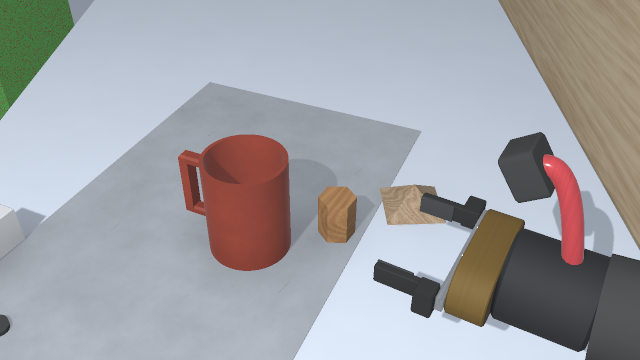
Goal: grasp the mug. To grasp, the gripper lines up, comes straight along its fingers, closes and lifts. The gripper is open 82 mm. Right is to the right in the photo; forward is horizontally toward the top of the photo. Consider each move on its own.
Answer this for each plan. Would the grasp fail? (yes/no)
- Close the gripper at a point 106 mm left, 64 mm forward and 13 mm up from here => yes
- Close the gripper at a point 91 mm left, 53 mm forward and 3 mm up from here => yes
